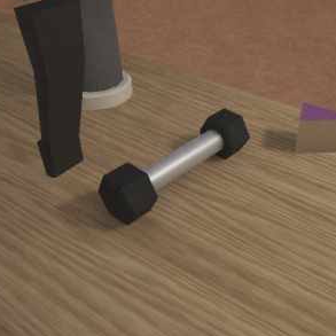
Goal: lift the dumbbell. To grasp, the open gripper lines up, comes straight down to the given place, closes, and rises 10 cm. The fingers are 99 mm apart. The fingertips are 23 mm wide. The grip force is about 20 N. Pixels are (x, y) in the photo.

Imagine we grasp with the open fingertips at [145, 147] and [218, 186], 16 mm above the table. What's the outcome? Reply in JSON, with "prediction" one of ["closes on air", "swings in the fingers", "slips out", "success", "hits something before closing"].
{"prediction": "success"}
